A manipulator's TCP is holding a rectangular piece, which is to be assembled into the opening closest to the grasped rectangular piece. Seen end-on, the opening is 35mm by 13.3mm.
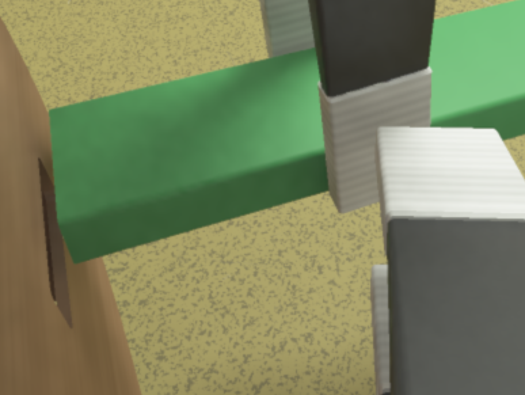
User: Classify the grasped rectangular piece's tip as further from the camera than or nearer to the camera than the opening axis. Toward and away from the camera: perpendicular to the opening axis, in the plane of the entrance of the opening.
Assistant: Further

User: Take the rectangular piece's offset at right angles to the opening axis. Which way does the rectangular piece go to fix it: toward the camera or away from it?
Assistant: Toward the camera, 4.1 mm.

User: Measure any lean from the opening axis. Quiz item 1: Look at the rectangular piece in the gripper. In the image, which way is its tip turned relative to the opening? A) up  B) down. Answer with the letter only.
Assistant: A

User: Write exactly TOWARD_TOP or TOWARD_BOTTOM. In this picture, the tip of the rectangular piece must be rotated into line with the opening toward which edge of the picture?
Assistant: TOWARD_BOTTOM

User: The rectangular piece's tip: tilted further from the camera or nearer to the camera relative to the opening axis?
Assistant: Nearer

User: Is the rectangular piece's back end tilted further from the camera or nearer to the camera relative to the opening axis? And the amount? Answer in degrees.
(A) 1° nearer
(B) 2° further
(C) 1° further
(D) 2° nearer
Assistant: B
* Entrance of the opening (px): (54, 238)
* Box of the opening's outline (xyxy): [37, 153, 73, 333]
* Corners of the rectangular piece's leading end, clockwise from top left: (48, 106), (63, 149), (75, 268), (57, 224)
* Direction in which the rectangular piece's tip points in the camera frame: [-0.94, 0.23, -0.25]
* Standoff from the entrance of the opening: 3.3 mm
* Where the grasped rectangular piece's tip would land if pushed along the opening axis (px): (44, 187)
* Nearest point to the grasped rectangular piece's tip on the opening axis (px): (71, 232)
